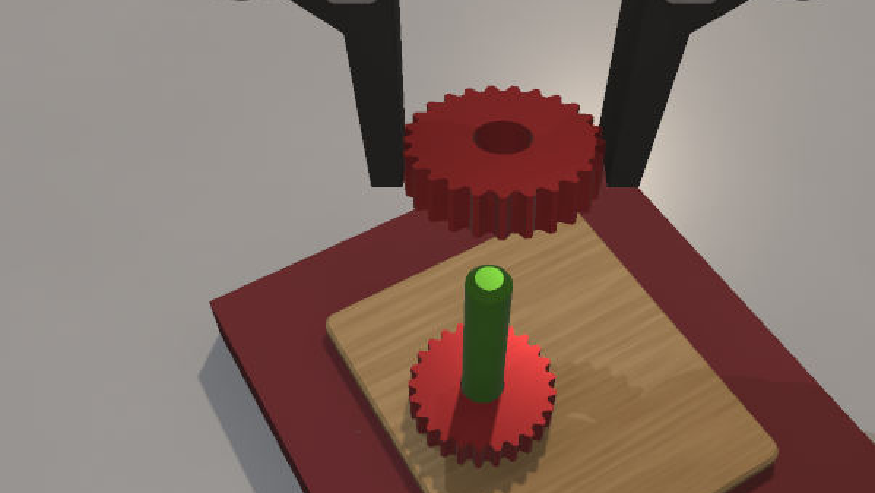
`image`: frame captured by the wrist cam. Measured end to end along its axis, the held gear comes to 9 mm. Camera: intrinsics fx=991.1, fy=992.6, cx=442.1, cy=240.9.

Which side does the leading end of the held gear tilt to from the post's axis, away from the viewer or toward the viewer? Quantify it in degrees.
13.6° toward
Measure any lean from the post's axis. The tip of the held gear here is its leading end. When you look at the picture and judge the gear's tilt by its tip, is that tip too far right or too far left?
The tip is too far right.
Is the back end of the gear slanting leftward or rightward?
It slants leftward.
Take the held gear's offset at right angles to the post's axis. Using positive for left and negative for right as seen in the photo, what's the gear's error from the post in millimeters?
-1.1 mm
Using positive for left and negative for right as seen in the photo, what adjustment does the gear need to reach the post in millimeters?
+1.1 mm
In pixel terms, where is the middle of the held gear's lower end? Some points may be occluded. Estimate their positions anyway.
(501, 178)
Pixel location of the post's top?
(489, 278)
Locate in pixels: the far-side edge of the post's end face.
(490, 266)
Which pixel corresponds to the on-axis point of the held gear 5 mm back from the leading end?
(502, 154)
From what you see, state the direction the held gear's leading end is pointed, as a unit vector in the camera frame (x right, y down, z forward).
[0.01, 0.78, 0.63]
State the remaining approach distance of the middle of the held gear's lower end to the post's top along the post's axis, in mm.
30.9 mm
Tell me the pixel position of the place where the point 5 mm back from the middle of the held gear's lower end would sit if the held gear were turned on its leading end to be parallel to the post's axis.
(503, 159)
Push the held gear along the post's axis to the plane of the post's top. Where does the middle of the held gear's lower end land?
(494, 278)
